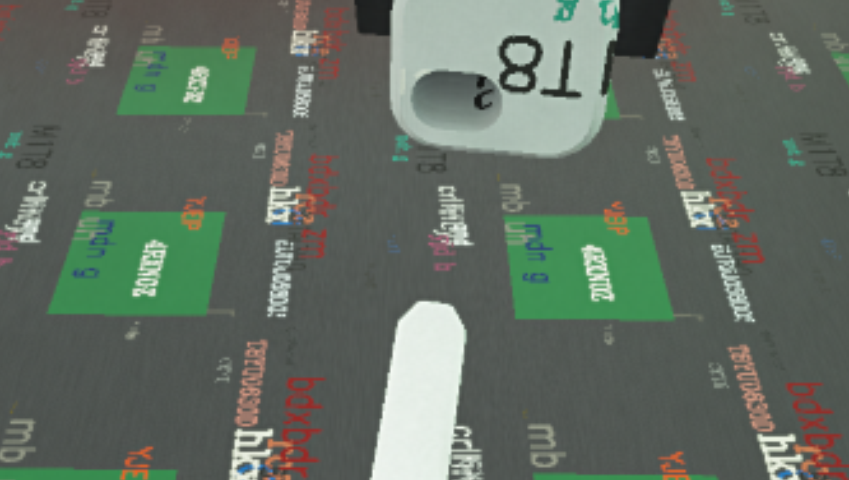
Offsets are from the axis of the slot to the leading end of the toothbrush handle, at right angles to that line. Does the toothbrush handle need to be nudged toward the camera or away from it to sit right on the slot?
Away from it
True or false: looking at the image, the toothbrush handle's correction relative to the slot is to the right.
False
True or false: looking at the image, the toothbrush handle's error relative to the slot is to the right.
True
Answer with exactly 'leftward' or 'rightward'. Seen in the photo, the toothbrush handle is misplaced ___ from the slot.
rightward
